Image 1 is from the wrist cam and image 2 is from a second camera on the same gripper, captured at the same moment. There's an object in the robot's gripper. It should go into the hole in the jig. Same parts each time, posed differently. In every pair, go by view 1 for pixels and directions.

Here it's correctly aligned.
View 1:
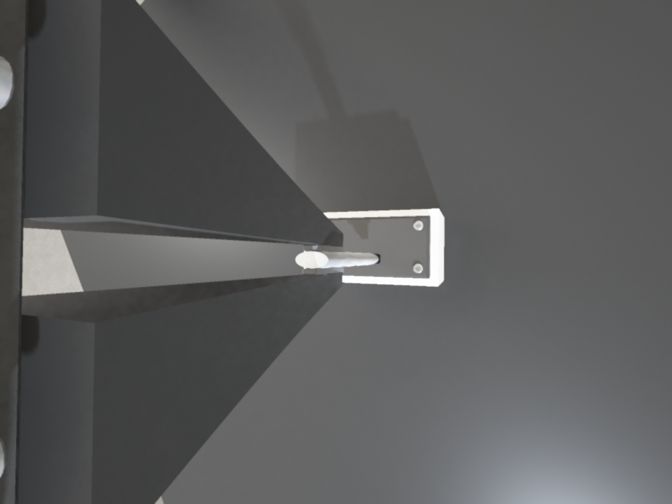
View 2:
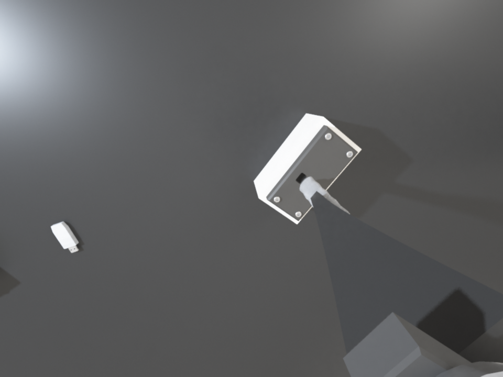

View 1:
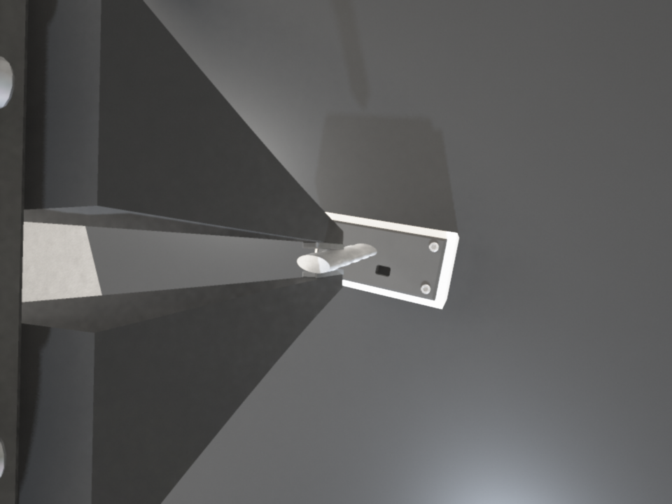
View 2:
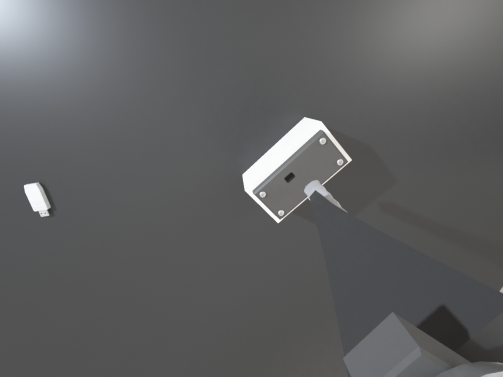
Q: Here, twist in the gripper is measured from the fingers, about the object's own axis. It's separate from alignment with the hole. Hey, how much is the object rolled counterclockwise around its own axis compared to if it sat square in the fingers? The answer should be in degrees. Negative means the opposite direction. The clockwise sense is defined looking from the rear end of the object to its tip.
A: -11
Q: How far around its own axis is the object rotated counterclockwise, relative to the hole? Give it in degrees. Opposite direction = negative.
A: 0
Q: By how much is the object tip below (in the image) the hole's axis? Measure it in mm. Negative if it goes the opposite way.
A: -12
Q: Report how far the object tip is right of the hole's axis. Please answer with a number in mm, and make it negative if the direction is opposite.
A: -6
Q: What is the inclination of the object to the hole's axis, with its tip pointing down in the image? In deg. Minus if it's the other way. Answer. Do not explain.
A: -5
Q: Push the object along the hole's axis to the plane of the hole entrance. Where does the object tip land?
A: (372, 249)

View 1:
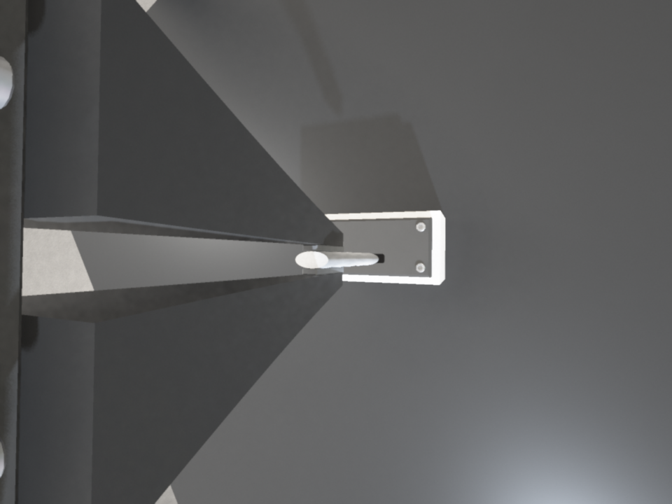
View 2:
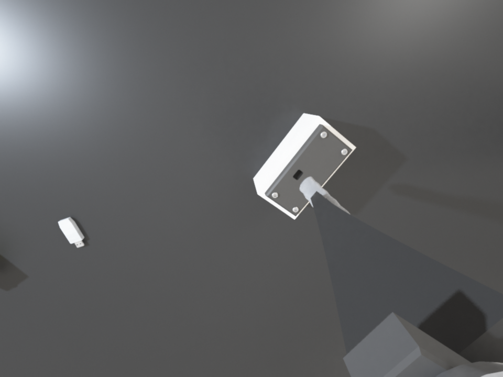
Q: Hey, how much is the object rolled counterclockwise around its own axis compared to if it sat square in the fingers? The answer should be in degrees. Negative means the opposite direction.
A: 0
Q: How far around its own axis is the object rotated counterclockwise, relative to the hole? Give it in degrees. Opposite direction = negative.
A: 0
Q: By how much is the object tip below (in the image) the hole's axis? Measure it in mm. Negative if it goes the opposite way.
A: 0
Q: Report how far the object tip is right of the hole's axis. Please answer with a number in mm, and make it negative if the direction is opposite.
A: 0
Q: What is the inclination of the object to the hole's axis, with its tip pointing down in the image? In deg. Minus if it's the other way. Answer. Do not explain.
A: 0
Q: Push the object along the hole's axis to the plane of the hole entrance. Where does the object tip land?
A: (377, 258)

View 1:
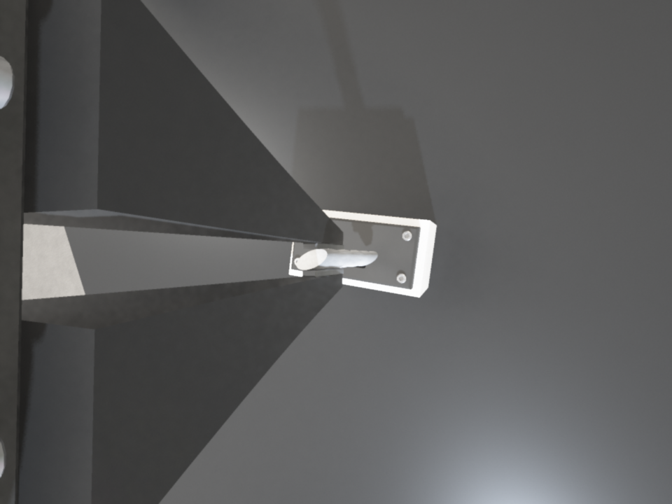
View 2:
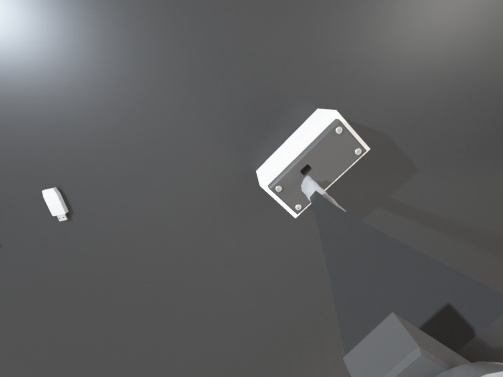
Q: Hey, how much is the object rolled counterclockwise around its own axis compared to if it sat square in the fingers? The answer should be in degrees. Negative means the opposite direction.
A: 23
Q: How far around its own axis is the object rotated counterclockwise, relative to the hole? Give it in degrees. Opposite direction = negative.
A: 31
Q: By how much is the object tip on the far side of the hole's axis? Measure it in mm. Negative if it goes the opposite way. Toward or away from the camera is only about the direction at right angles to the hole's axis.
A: -8
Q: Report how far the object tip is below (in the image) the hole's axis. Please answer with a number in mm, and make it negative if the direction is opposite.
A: -1
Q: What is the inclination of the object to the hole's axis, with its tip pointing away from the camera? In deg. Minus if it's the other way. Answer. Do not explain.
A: 0
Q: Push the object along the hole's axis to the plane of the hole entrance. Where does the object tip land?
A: (371, 258)

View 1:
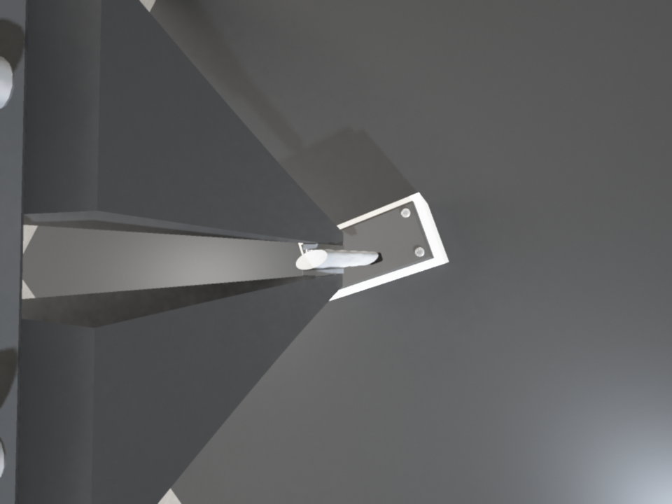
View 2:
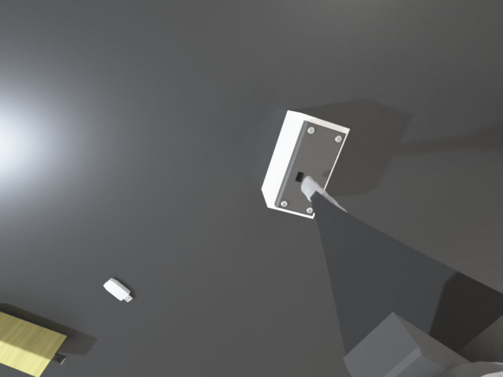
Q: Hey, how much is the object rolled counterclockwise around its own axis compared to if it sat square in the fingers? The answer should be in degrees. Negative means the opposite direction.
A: 20
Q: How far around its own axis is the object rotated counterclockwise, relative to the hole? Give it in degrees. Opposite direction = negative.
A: 0
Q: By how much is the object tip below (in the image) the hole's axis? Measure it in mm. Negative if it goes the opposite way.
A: 0
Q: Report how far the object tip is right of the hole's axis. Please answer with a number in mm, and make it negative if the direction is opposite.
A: 0
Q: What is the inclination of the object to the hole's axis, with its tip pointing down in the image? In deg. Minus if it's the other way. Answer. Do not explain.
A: 0
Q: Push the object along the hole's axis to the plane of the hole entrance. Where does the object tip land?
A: (375, 258)
